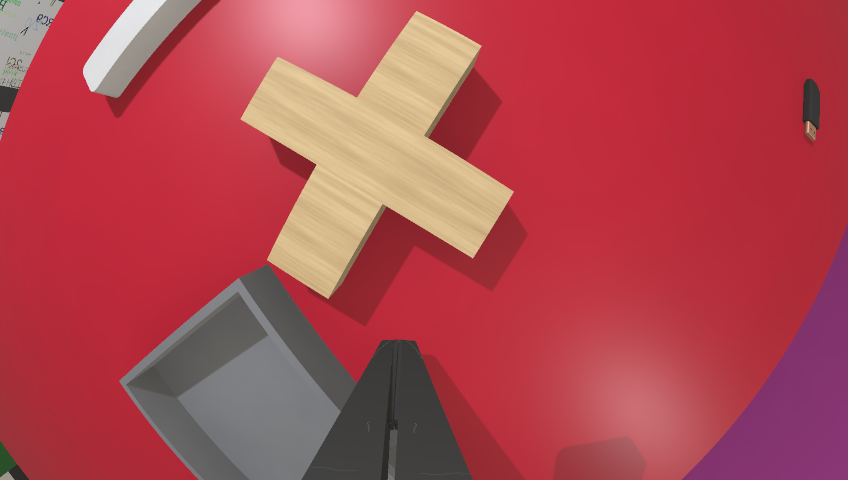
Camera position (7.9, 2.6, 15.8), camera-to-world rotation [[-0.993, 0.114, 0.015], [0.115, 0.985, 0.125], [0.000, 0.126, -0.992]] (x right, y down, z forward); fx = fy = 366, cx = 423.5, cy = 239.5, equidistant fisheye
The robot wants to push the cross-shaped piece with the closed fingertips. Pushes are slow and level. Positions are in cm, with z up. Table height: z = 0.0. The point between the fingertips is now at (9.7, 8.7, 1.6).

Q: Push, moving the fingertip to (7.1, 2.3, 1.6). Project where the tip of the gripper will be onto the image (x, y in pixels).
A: (442, 184)

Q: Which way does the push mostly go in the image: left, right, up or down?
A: up

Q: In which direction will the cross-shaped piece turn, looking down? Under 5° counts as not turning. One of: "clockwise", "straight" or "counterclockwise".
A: counterclockwise

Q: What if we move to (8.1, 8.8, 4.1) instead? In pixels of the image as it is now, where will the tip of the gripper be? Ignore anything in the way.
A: (439, 373)

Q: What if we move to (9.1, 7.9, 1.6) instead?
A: (410, 326)

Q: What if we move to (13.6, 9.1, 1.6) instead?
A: (313, 360)

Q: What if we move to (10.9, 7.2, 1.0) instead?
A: (366, 311)
